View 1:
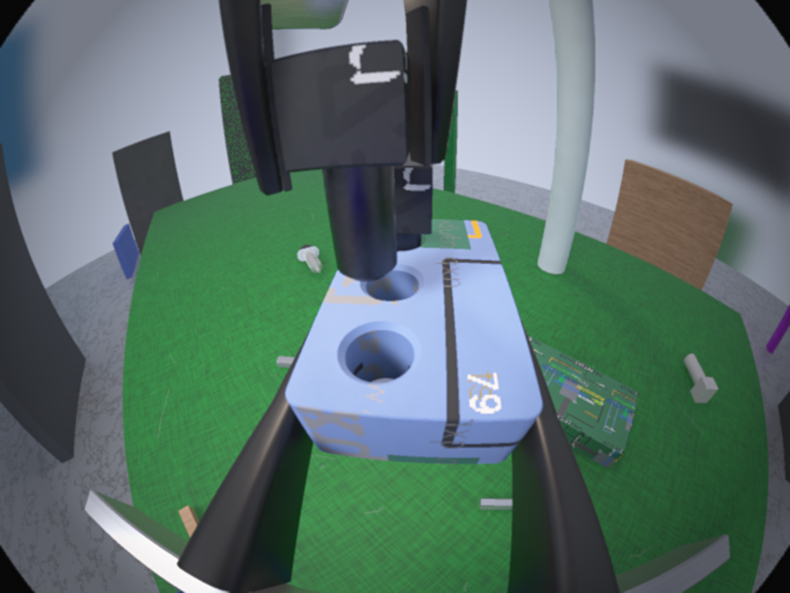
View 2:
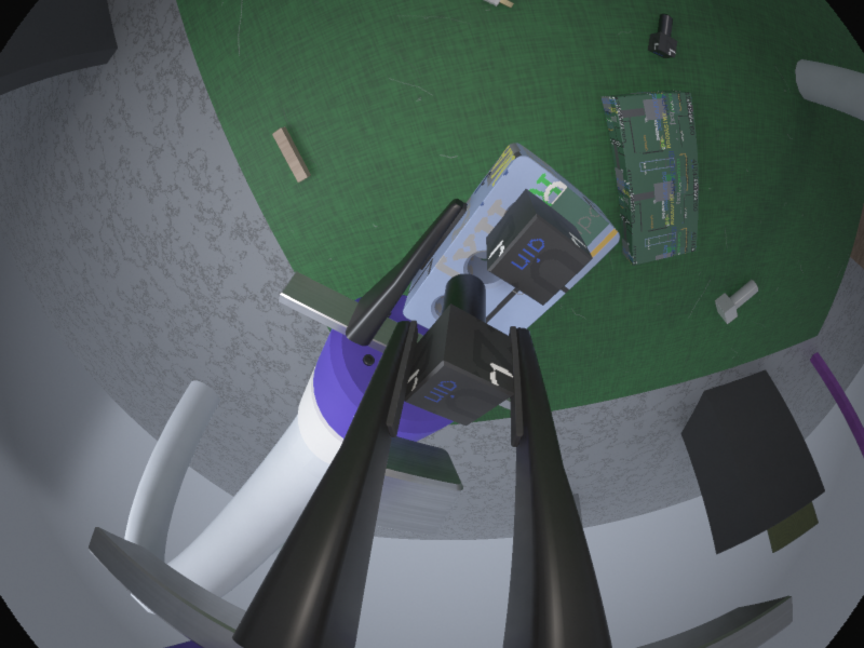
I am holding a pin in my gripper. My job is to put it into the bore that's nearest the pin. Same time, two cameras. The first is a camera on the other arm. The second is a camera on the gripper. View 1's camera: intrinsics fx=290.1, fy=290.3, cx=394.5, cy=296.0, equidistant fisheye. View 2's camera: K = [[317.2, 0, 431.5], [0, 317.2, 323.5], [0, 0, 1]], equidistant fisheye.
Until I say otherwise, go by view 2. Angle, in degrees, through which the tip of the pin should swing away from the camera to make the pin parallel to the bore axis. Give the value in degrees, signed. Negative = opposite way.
0
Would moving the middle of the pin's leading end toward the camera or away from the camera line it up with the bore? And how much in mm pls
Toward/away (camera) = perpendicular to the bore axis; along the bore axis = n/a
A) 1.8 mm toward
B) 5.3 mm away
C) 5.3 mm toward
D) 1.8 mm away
A
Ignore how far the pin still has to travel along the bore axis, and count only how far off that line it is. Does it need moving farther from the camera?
No.
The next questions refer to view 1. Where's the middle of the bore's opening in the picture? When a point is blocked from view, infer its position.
(392, 280)
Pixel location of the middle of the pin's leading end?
(367, 270)
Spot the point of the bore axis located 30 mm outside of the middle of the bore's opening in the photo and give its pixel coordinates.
(383, 123)
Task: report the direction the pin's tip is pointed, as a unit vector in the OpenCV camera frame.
[0.04, 0.78, 0.62]
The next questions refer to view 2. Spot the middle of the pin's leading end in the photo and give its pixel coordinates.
(465, 286)
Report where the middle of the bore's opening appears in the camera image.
(486, 270)
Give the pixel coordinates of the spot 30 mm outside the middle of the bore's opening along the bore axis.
(487, 350)
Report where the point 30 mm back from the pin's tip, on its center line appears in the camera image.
(458, 376)
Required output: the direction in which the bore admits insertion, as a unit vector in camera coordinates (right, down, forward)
[0.12, -0.68, 0.72]
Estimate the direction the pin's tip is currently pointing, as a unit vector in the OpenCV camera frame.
[0.12, -0.68, 0.72]
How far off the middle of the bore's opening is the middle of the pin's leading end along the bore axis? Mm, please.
5.5 mm
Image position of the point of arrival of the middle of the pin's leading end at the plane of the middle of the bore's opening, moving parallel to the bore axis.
(466, 275)
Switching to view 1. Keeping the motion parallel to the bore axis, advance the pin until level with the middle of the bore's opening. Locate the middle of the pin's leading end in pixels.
(370, 294)
